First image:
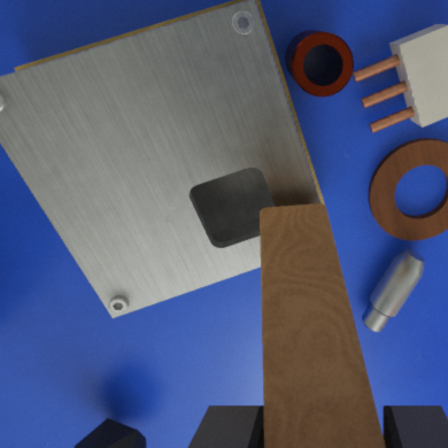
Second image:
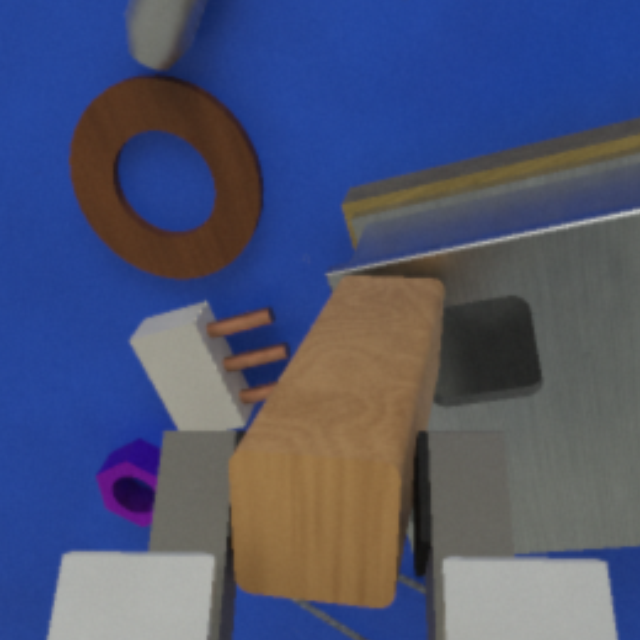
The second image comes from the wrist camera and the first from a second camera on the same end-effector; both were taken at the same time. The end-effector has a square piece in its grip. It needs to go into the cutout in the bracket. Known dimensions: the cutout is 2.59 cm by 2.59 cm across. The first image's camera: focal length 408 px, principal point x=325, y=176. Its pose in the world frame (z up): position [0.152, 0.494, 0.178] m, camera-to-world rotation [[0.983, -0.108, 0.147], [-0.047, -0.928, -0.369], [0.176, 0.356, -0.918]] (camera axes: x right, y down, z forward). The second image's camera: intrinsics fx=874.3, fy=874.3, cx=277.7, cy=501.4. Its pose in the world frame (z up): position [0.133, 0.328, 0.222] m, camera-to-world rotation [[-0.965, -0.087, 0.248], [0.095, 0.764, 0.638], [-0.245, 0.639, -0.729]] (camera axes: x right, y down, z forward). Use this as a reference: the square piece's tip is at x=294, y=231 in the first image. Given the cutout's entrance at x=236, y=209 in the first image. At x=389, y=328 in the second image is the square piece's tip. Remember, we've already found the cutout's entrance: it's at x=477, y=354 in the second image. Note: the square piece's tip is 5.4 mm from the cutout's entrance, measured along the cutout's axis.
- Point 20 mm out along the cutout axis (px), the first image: x=234, y=237
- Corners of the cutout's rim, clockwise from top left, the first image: x=185, y=188, x=259, y=164, x=283, y=227, x=214, y=251
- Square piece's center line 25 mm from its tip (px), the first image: x=301, y=285
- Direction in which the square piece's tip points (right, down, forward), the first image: [-0.15, -0.54, 0.83]
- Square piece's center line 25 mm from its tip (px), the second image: x=374, y=368
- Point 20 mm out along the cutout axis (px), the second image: x=470, y=403
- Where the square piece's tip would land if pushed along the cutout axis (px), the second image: x=392, y=316
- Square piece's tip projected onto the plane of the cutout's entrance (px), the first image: x=292, y=224
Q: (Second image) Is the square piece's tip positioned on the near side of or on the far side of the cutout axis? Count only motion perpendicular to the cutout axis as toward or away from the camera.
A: Near side
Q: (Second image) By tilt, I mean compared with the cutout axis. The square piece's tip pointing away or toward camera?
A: away
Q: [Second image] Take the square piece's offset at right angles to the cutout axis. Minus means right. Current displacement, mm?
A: 20 mm
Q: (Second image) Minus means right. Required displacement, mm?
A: -20 mm
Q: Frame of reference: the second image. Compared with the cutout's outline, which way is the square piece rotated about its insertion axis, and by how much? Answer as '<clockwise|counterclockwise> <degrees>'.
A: clockwise 15
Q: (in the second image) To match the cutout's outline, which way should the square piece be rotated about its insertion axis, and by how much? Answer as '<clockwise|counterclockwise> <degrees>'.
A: counterclockwise 15
